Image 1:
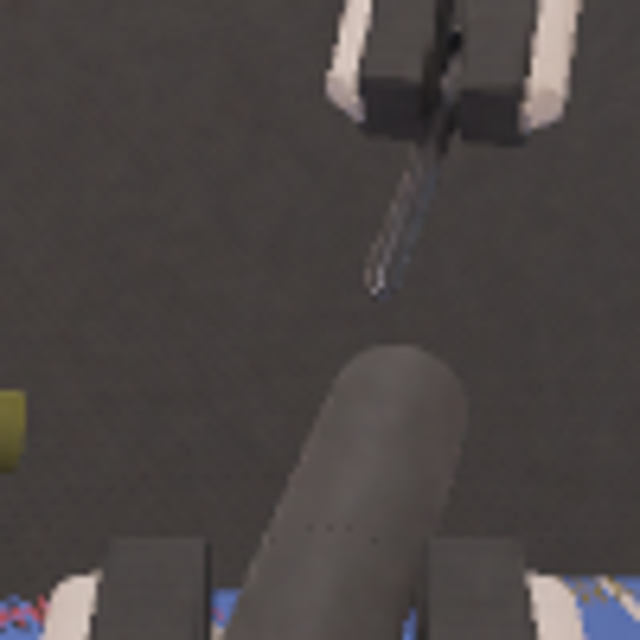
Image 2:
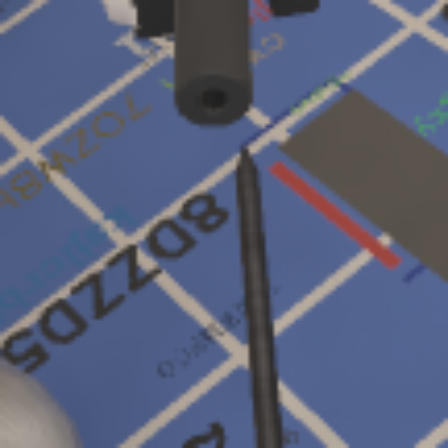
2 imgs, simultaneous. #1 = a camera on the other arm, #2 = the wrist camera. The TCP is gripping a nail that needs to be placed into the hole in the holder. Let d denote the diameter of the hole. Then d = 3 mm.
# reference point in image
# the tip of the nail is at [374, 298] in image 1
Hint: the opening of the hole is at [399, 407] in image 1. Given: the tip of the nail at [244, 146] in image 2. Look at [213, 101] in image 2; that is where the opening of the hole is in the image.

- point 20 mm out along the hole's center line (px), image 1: [443, 290]
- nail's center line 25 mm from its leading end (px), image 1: [416, 190]
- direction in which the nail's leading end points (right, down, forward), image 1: [-0.16, 0.26, -0.95]
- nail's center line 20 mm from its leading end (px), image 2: [257, 301]
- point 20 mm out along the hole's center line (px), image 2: [215, 239]
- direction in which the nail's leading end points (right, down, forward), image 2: [-0.06, -0.77, 0.63]
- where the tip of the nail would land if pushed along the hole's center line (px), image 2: [242, 79]
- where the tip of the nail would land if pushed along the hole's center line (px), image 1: [348, 357]

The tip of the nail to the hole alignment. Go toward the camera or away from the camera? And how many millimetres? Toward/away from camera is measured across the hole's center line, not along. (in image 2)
3.1 mm away

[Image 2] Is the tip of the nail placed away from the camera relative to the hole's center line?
no

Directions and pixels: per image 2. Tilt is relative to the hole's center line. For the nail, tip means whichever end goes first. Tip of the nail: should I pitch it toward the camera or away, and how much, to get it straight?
Away, 2°

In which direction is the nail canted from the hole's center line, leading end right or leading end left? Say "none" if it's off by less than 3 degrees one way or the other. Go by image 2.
none

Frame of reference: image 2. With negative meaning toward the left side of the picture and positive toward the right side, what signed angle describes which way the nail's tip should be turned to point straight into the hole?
+2°

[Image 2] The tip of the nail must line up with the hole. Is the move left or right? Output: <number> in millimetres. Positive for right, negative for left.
-3.2

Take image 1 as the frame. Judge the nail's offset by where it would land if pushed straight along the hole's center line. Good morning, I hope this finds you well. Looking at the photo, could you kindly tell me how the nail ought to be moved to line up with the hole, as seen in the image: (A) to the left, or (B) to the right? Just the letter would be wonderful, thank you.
B

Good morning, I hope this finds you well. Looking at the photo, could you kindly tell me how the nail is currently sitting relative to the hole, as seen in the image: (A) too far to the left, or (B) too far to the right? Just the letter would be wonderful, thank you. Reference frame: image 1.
A

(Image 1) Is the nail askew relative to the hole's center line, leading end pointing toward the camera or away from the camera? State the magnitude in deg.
3 degrees toward

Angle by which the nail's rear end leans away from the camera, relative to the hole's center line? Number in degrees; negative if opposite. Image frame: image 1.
3
